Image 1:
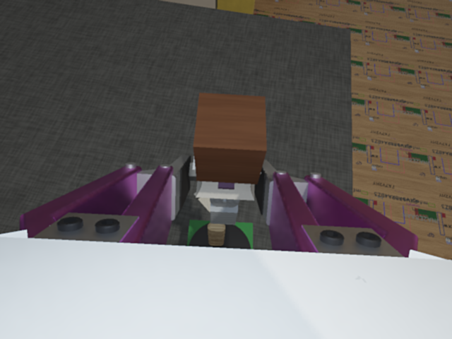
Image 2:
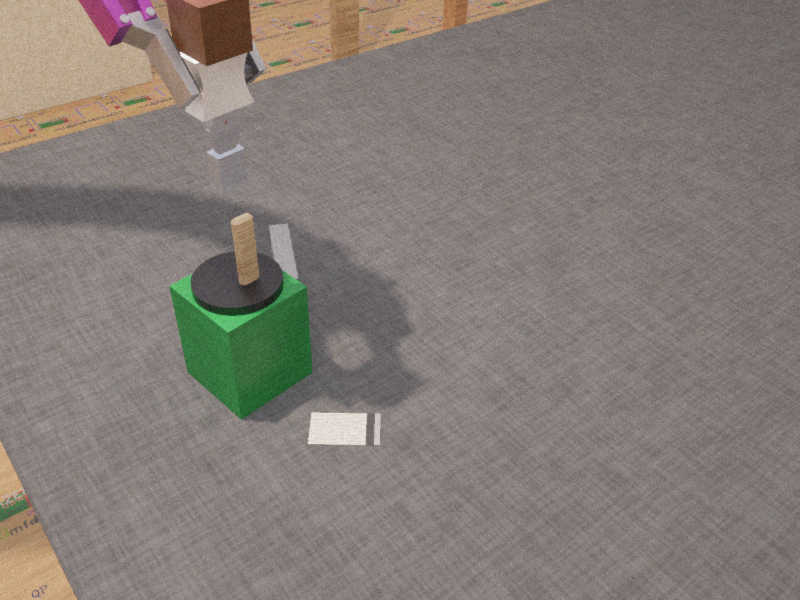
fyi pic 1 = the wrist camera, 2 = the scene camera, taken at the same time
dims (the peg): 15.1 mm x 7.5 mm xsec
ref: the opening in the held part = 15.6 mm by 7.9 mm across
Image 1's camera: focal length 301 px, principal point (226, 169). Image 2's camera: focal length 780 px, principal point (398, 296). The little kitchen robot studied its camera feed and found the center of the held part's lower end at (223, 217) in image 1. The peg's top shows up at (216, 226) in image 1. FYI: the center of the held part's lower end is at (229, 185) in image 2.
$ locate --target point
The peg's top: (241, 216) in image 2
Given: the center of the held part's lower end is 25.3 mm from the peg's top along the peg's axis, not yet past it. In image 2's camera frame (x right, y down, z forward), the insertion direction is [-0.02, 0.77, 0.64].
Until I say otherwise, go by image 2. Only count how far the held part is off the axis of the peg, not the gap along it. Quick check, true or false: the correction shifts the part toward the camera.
False
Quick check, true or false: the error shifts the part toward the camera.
True
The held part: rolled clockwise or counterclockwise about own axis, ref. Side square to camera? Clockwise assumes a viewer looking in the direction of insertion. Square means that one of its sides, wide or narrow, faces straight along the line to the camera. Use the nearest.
counterclockwise
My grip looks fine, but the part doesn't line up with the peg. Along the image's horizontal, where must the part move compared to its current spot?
To the right of it.
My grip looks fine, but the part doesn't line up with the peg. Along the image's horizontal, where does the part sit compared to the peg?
To the left of it.
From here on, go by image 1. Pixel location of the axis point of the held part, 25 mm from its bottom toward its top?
(224, 204)
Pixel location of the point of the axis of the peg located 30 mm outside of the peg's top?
(216, 213)
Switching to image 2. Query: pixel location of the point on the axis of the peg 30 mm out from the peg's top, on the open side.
(236, 176)
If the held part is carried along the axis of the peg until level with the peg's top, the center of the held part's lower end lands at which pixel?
(234, 219)
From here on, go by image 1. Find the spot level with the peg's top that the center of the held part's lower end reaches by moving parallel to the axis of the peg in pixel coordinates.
(222, 227)
